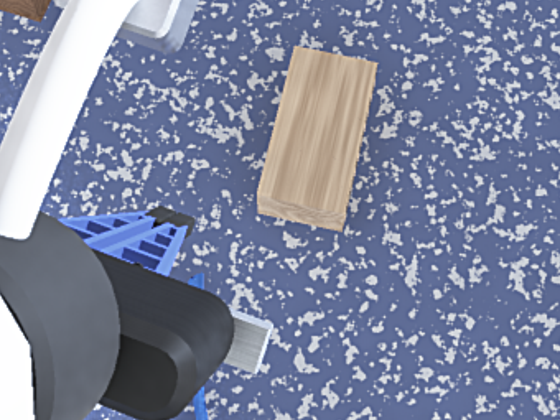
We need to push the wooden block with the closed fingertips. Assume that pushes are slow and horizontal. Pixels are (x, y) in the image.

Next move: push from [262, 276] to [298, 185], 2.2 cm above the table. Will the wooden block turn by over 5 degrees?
No.

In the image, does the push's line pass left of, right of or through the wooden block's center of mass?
Through it
